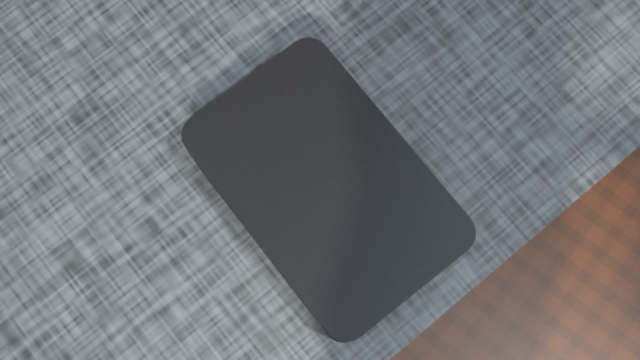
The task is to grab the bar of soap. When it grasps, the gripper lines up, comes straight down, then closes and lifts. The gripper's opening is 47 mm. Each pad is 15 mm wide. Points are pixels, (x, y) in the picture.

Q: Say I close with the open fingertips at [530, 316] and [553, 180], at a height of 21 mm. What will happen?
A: The fingers miss it, and close on air.
